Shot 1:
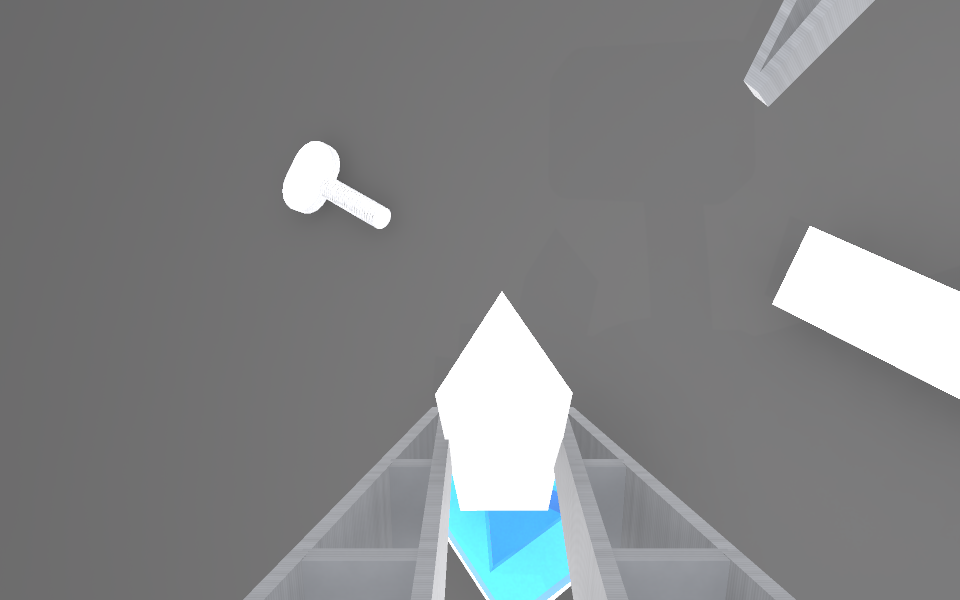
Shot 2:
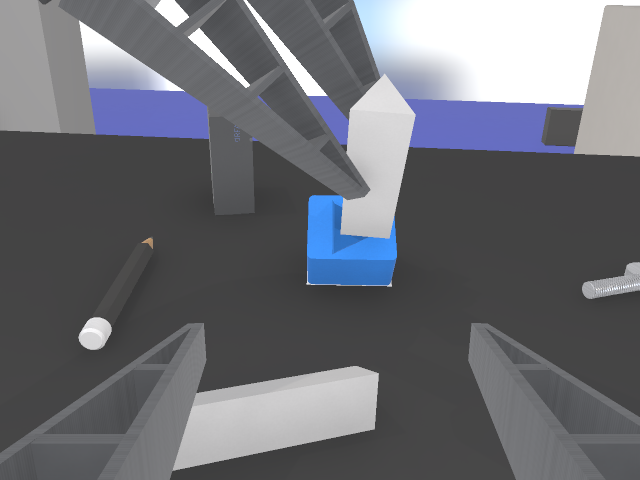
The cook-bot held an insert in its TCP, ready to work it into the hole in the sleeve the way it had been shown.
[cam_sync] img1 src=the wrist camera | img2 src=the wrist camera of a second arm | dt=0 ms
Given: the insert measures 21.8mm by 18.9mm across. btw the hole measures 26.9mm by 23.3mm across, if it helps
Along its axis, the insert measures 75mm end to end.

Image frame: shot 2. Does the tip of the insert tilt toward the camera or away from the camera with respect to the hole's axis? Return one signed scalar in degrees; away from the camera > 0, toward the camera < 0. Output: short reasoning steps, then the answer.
If it were straight, the insert would be seen about 35° from end-on
It's seen about 35° from end-on
Its rear end leans 35 - 35 = 0°
Final answer: 0
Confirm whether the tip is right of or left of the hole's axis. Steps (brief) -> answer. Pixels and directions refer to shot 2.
Tip at (365, 224), hole at (351, 226)
Gap along the axis ≈ 1.3 mm
Pushed straight in, it lands at (365, 226)
Its miss has a component of 13.8 px right
Scale that way ≈ 2.22 px/mm
Offset = 13.8 / 2.22 = 6.2 mm
Final answer: Right
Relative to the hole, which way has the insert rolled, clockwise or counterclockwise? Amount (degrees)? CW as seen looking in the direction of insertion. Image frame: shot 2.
Clockwise, 35 deg
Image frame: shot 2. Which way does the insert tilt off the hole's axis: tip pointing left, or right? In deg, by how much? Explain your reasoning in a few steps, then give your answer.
Tip at (365, 224)
50 mm back along its center line: (376, 149)
If it were straight, that would be at (375, 148)
The difference has a component of 0.4 px right
At about 2.67 px/mm, that's 0.4 / 2.67 = 0.1 mm
Its rear end leans asin(0.1 / 50) = 0° that way
Final answer: 0 deg
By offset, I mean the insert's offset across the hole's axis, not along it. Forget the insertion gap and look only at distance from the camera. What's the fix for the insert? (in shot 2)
Move it toward the camera.
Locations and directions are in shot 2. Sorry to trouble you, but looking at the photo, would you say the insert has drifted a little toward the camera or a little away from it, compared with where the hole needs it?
away
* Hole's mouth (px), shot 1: (518, 506)
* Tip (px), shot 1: (503, 485)
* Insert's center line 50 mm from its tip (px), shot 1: (503, 414)
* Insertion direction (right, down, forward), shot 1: [0.03, 0.49, 0.87]
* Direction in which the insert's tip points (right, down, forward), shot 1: [0.03, 0.50, 0.87]
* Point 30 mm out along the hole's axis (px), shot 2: (355, 184)
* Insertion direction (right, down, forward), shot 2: [-0.01, 0.55, 0.84]
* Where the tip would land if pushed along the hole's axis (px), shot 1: (503, 486)
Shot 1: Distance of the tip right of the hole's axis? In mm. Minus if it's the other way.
-3.7
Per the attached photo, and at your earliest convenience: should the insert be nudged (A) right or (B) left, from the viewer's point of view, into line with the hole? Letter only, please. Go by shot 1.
A
